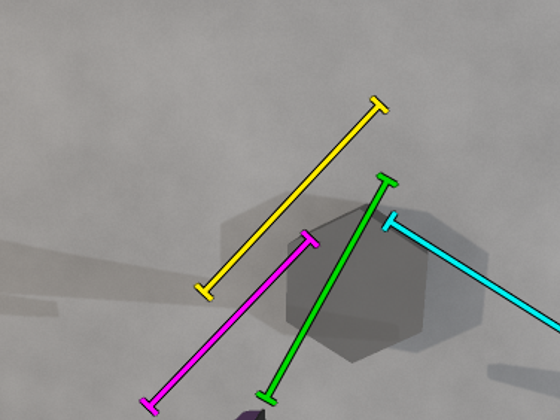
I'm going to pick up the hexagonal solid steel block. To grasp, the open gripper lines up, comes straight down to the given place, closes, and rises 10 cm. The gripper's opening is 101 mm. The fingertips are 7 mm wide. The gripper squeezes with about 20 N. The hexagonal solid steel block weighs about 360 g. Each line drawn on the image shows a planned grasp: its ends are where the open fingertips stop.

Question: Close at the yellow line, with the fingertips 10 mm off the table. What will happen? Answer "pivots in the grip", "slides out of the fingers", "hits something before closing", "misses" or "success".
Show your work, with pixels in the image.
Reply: Open fingertips: [203, 292] and [379, 104]
Way in: clear.
Between the pads: nothing. They close 8 mm to the side of it.
Answer: misses
